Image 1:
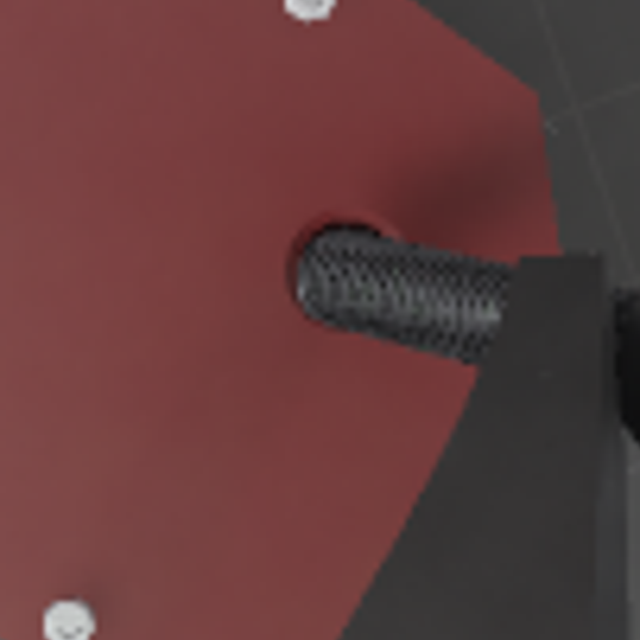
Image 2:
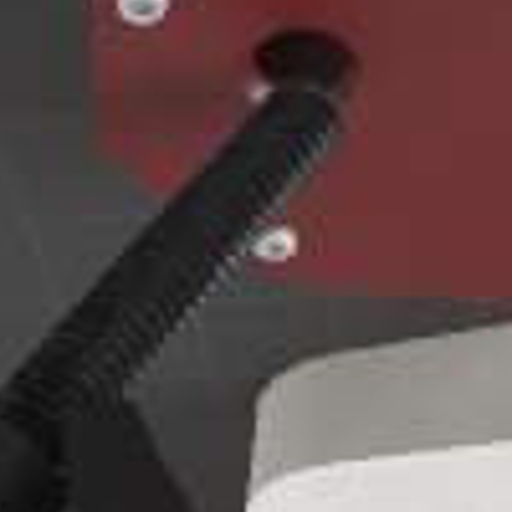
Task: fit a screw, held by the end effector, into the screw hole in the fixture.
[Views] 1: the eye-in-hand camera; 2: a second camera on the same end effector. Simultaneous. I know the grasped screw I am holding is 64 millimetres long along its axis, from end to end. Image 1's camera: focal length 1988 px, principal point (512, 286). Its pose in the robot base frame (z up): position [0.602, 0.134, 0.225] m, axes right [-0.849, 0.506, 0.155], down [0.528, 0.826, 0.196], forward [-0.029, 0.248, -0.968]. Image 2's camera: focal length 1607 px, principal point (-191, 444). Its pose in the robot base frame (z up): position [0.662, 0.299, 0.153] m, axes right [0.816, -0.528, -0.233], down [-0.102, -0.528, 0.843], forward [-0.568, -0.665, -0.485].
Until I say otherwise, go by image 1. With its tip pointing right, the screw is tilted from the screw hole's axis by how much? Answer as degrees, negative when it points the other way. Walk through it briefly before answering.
Tip at (336, 276)
30 mm back along its center line: (509, 319)
If it were straight, that would be at (359, 342)
The difference has a component of 153.8 px right
At about 11.28 px/mm, that's 153.8 / 11.28 = 13.6 mm
Its back end leans asin(13.6 / 30) = 27° that way, so its tip points left
So: -27
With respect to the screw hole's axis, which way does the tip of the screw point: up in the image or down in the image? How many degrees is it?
down, 2°
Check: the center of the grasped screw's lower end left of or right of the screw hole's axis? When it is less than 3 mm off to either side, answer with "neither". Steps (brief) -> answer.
Tip at (336, 276), screw hole at (348, 270)
Gap along the axis ≈ 5.2 mm
Pushed straight in, it lands at (332, 266)
Its miss has a component of 16.0 px left
Scale that way ≈ 9.62 px/mm
Offset = 16.0 / 9.62 = 1.7 mm
So: neither
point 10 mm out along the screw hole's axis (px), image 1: (356, 289)
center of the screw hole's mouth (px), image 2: (298, 72)
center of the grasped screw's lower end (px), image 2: (309, 113)
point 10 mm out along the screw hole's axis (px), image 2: (290, 141)
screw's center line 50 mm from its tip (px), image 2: (30, 428)
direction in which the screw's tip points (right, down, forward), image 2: [0.65, -0.68, 0.34]
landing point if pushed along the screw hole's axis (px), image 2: (313, 77)
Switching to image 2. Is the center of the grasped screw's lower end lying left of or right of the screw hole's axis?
right
